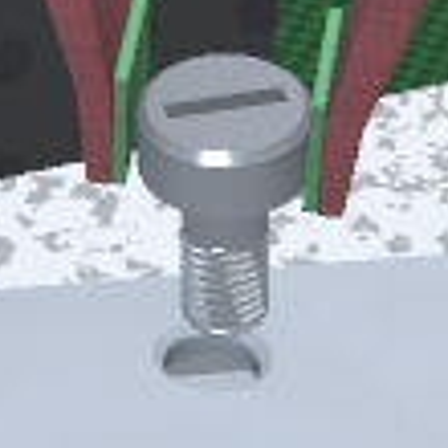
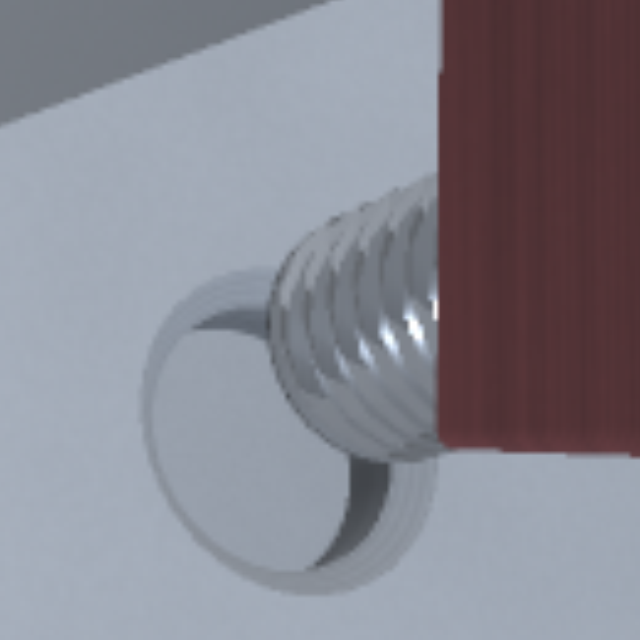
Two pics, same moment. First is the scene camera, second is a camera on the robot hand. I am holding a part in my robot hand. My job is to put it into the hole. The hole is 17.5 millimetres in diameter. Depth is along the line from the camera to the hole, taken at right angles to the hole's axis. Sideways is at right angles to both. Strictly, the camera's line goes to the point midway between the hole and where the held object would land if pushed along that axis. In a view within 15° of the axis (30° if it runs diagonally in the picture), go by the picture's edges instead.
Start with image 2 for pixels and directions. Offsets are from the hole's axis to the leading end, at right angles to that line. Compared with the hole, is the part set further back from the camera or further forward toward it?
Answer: Further back
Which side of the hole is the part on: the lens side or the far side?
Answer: the far side
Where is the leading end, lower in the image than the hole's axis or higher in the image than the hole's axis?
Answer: Higher
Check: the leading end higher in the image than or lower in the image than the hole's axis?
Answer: Higher
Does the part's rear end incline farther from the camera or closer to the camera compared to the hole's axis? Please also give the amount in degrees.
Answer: 5 deg closer
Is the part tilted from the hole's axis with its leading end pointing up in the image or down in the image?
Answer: Up
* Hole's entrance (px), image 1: [212, 355]
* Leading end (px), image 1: [224, 309]
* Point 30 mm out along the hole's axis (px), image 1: [222, 219]
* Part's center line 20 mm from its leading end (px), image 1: [224, 224]
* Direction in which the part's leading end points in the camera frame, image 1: [0.07, 0.79, 0.61]
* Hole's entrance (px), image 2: [291, 429]
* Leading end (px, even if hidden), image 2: [375, 339]
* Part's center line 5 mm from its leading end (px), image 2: [424, 323]
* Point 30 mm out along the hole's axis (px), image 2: [615, 280]
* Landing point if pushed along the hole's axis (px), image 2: [301, 376]
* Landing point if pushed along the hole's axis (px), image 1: [222, 344]
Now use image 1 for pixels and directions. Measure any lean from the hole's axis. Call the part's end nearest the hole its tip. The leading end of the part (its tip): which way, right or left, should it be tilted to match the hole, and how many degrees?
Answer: Left, 3°
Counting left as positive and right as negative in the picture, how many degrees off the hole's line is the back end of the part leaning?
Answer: 3°
